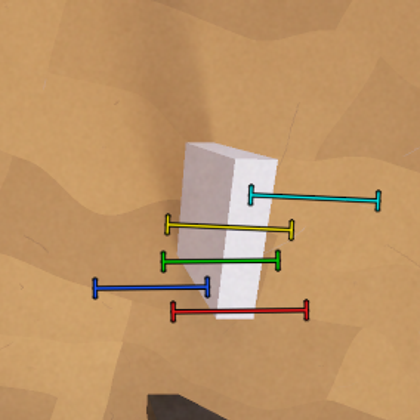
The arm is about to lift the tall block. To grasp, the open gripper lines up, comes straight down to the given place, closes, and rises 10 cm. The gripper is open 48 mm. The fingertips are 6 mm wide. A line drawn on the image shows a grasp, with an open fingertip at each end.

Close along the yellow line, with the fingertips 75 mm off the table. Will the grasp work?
Yes.
